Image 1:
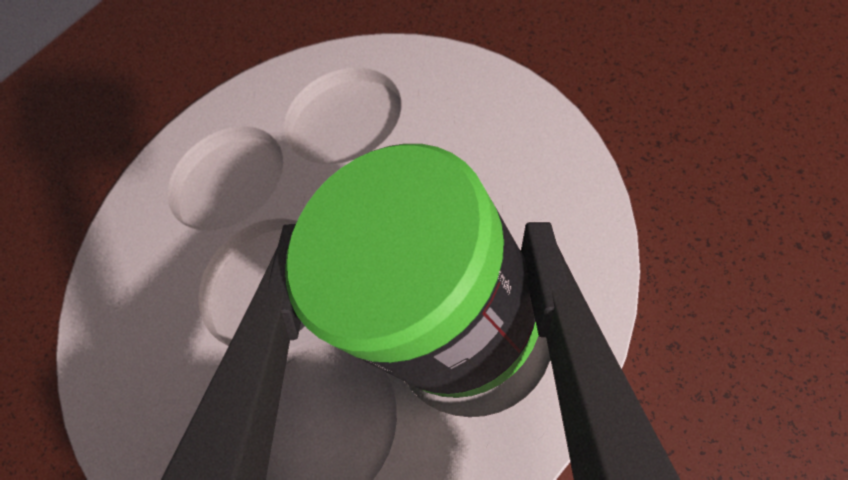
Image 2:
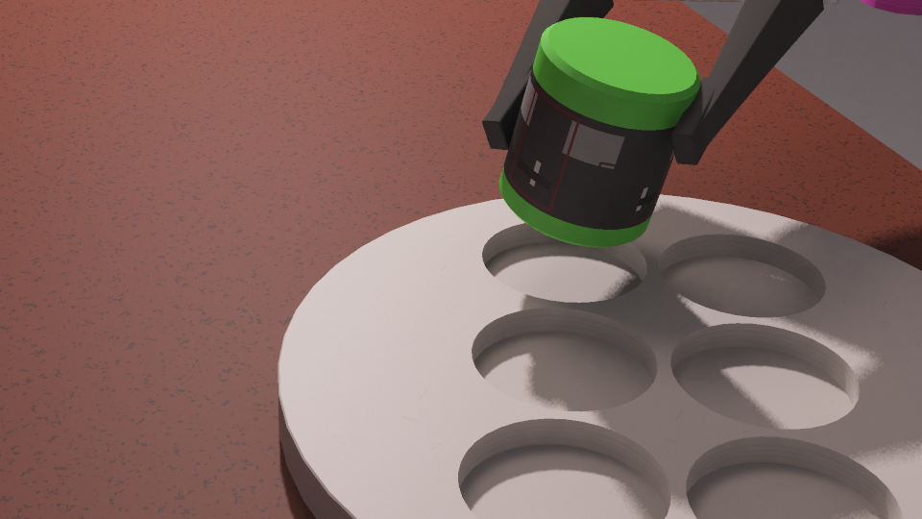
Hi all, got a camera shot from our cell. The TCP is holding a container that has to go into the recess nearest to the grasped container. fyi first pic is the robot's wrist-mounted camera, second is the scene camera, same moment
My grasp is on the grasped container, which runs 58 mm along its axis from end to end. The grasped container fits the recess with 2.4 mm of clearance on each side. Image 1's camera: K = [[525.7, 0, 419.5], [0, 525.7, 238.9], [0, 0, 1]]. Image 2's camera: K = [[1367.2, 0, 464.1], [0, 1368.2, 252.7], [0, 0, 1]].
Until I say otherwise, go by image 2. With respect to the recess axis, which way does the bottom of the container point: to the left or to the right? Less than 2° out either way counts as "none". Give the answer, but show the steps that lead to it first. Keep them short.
Bottom at (572, 204)
50 mm back along its center line: (615, 77)
If it were straight, that would be at (587, 67)
The difference has a component of 28.6 px to the right
At about 3.12 px/mm, that's 28.6 / 3.12 = 9.2 mm
Its rear end leans asin(9.2 / 50) = 11° that way, so its bottom points to the left
Answer: left
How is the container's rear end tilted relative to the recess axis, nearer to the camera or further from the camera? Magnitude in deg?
5° nearer
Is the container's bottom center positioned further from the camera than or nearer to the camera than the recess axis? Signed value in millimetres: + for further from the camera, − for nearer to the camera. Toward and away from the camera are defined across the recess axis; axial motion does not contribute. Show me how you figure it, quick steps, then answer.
Image 2: bottom at (572, 204), recess at (564, 259)
Image 1: bottom at (460, 314), recess at (470, 332)
Let g be the gap along the axis, d the offset away from image 2's camera, and s the offset to the right in image 2
s ≈ 0.8 mm
In image 2 it looks 18.9 mm out along the axis: 0.87 g + 0.49 d = 18.9
In image 1 it looks 6.5 mm out along the axis: 0.32 g - 0.94 d - 0.1 s = 6.5
Solving: g = 21.5 mm, d = 0.3 mm
Answer: 0.3
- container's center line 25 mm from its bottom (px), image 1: (431, 286)
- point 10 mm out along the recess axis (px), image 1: (466, 323)
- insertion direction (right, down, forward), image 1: [0.20, 0.45, 0.87]
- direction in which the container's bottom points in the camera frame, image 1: [0.39, 0.43, 0.82]
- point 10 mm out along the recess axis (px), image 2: (567, 234)
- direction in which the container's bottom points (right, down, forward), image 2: [-0.23, 0.80, 0.56]
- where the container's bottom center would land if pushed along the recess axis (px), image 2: (566, 259)
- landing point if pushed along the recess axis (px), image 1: (468, 334)
